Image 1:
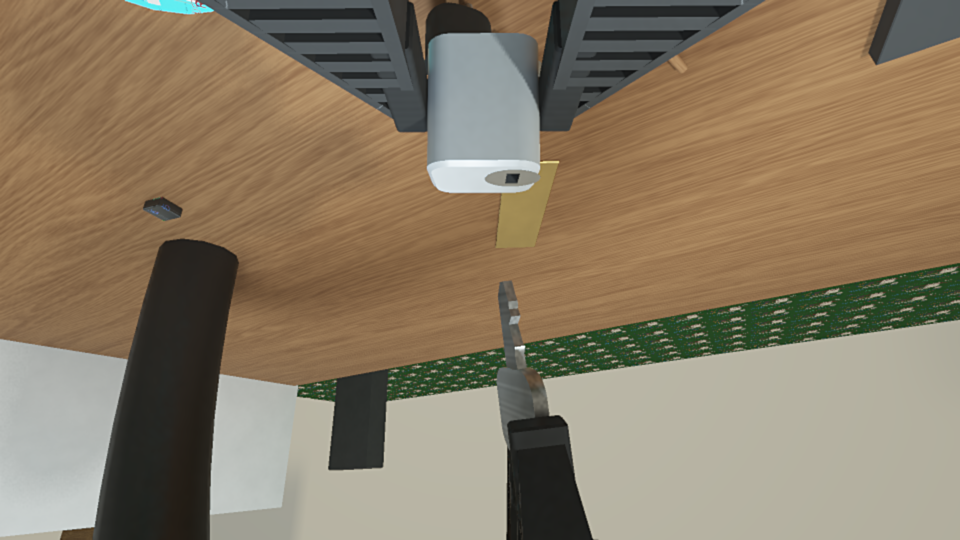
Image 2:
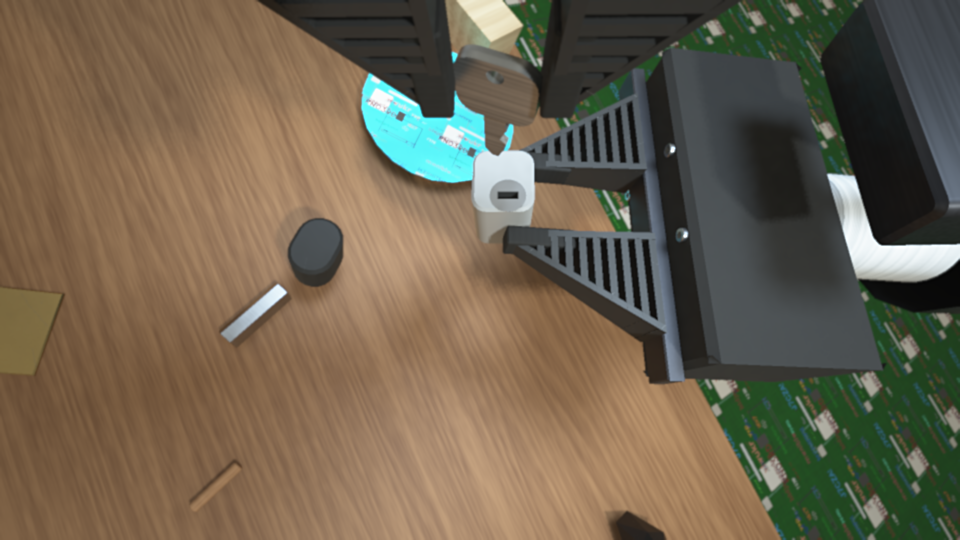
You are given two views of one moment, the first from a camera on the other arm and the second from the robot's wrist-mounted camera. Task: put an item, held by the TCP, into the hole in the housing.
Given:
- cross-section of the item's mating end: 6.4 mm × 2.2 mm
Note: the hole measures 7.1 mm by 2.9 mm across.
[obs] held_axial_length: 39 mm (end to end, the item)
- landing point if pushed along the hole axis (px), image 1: x=505, y=183
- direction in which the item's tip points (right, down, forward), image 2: [0.03, 0.22, 0.98]
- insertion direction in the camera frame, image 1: [0.00, -1.00, 0.09]
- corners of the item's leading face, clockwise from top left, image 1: x=499, y=282, x=502, y=281, x=511, y=280, x=508, y=281
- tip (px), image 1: x=505, y=281
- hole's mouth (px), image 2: x=507, y=195
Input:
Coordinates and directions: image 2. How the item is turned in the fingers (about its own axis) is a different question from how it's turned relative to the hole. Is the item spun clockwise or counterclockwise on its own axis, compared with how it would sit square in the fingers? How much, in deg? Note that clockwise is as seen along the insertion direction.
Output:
clockwise, 20°
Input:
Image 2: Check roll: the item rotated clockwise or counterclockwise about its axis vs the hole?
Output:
clockwise
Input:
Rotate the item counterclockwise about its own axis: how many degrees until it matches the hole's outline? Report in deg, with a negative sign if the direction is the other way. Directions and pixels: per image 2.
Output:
20
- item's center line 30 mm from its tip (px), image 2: x=497, y=85
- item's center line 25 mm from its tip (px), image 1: x=520, y=394
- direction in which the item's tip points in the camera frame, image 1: [-0.12, -0.99, 0.11]
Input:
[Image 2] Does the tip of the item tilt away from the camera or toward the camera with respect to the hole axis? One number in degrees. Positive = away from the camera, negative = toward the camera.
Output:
7
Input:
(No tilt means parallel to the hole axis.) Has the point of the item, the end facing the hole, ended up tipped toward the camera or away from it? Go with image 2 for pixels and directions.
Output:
Away from it
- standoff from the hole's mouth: 22.7 mm
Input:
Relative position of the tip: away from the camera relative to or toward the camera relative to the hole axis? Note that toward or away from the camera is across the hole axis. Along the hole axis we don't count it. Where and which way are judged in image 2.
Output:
away
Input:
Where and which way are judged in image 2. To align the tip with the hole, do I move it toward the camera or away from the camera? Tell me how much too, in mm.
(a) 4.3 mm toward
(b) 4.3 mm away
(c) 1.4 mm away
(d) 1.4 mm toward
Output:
d
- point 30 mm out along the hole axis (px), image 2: x=509, y=140
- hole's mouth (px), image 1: x=512, y=178
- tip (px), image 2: x=496, y=152
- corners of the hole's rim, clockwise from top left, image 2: x=497, y=191, x=518, y=191, x=518, y=199, x=497, y=199
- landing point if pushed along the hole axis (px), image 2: x=497, y=191
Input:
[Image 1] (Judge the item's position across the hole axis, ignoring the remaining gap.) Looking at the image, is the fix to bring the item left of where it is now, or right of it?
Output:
The fix is to bring it right.
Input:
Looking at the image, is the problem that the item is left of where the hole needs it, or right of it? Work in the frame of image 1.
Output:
It's left of it.
